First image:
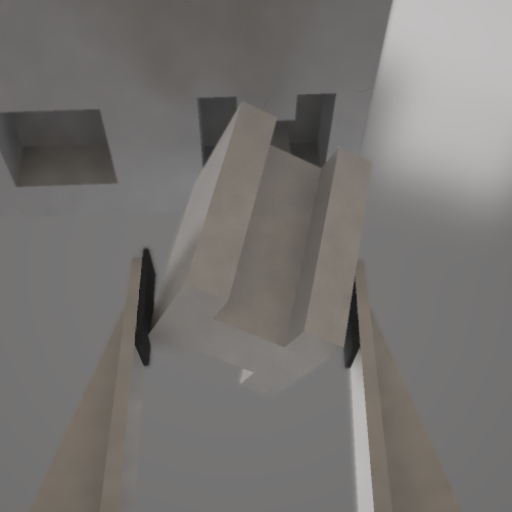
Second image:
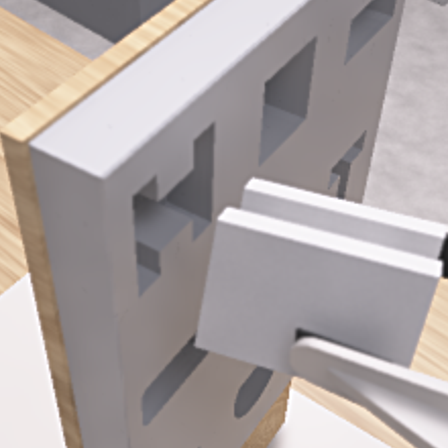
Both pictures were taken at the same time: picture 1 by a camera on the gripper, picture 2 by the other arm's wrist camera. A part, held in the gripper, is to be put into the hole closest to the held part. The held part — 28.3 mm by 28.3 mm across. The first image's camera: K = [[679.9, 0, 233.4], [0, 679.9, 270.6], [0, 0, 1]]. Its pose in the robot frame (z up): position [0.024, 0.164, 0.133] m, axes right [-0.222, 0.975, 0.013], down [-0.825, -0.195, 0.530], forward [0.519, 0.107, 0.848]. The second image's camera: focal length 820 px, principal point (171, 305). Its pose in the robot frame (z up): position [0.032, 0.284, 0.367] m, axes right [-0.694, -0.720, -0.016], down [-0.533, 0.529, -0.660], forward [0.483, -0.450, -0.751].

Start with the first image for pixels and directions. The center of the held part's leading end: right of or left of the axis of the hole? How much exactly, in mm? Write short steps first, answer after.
Leading end at (277, 173), hole at (265, 143)
Gap along the axis ≈ 13.6 mm
Pushed straight in, it lands at (273, 125)
Its miss has a component of 10.0 px right
Scale that way ≈ 4.48 px/mm
Offset = 10.0 / 4.48 = 2.2 mm
So: right, 2.2 mm
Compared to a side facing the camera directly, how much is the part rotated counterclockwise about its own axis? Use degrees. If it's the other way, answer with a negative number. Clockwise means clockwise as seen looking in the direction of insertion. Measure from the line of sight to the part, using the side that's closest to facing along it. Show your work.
Across its leading end, its midline runs from (216, 145) to (336, 200)
Square to the camera, that would run from (212, 157) to (343, 189)
So it's rolled about 16° clockwise
So: -16
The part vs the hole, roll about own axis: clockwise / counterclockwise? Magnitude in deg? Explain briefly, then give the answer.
Across its leading end, its midline runs from (216, 145) to (336, 200)
Matched to the hole, that would run from (212, 162) to (345, 184)
So it's rolled about 22° clockwise
So: clockwise, 22°
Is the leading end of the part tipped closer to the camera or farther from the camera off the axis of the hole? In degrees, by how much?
farther, 3°
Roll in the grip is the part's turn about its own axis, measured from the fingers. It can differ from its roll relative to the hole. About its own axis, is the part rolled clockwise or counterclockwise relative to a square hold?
clockwise
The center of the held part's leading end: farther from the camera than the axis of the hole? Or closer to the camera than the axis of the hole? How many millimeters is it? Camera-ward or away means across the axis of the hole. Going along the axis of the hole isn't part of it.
closer, 5.4 mm
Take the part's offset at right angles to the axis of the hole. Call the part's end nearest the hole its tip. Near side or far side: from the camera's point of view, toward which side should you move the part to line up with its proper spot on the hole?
Far side
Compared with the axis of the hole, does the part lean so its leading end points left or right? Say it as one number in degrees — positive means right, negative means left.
14
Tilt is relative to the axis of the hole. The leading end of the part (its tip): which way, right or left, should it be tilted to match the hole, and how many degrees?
Left, 14°
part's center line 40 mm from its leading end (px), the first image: (236, 338)
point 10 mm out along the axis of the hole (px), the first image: (267, 177)
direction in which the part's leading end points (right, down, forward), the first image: [0.22, -0.81, 0.54]
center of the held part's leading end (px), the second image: (224, 259)
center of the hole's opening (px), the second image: (176, 210)
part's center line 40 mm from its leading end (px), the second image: (413, 311)
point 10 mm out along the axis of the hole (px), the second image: (215, 229)
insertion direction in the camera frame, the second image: [-0.82, -0.42, 0.39]
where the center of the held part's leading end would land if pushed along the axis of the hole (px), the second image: (171, 234)
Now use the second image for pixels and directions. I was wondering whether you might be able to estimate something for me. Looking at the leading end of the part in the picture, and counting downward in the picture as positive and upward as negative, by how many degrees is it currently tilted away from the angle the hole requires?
+10°
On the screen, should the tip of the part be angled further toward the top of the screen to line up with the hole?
Yes
